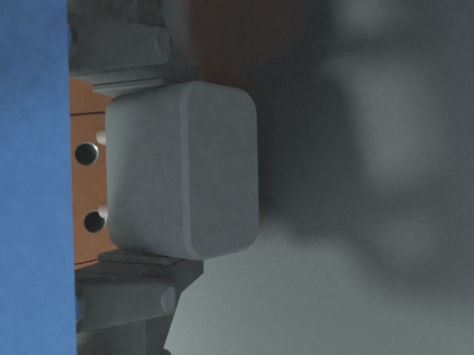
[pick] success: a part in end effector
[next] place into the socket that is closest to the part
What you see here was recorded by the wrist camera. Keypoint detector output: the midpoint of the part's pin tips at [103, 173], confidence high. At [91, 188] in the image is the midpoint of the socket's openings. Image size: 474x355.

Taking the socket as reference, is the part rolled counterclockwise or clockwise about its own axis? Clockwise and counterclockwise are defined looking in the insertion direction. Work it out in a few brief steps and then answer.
Across its tip, its midline runs from [102, 128] to [104, 217]
Matched to the socket, that would run from [96, 128] to [110, 216]
So it's rolled about 8° clockwise
Answer: clockwise
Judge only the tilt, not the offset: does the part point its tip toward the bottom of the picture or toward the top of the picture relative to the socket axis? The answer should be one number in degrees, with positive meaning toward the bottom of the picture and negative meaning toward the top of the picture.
11
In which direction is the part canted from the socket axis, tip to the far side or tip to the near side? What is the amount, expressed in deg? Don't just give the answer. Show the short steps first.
Tip at [103, 173]
30 mm back along its center line: [184, 171]
If it were straight, that would be at [152, 187]
The difference has a component of 27.3 px to the far side
At about 4.22 px/mm, that's 27.3 / 4.22 = 6.5 mm
Its back end leans asin(6.5 / 30) = 13° that way, so its tip points to the near side
Answer: near side, 13 degrees
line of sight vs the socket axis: 19 degrees
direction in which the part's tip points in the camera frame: [-0.77, 0.01, 0.64]
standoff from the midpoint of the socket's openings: 8.0 mm
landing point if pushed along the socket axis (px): [93, 170]
